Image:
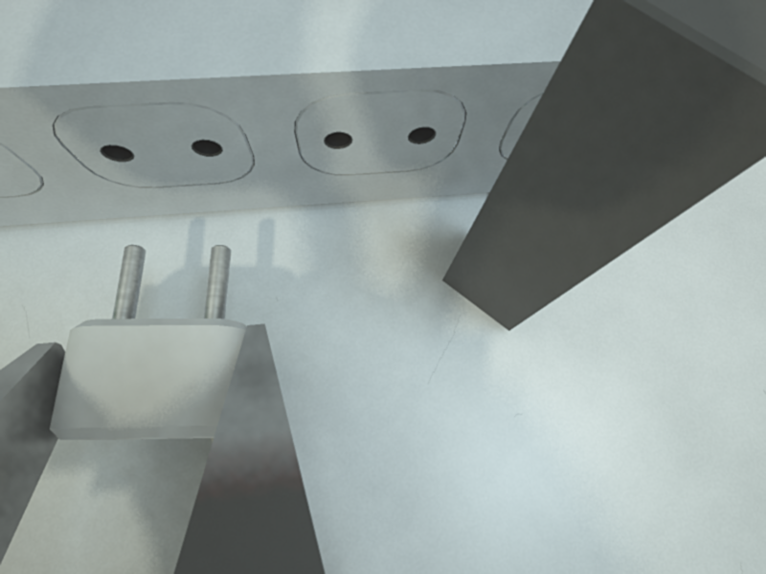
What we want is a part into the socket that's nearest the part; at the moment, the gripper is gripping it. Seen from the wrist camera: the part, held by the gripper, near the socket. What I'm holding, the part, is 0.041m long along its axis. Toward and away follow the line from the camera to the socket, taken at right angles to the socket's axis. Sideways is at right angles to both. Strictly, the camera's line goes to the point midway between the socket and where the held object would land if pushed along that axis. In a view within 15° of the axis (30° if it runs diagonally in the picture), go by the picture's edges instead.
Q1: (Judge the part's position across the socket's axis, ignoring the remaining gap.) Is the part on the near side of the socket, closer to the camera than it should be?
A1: No

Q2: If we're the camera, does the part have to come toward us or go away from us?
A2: toward us

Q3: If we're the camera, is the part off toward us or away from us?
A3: away from us

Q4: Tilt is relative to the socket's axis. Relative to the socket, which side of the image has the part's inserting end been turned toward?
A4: Right

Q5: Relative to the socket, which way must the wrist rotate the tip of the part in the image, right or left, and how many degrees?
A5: Left, 5 degrees

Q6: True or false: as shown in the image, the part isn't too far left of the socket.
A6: True

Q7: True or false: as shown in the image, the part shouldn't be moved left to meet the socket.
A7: False
